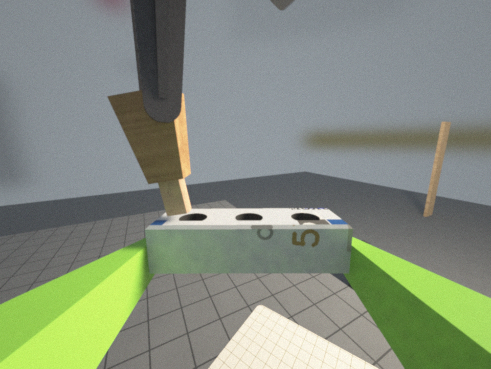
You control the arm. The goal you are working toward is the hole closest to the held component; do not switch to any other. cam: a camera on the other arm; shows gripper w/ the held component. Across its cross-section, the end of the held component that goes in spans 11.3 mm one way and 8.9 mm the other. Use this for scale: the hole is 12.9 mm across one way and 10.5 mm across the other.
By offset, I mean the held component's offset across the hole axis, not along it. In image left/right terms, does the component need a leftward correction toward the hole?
No

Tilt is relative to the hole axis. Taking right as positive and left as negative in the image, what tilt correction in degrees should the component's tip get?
-9°

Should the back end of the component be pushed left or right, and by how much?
Right, 9°
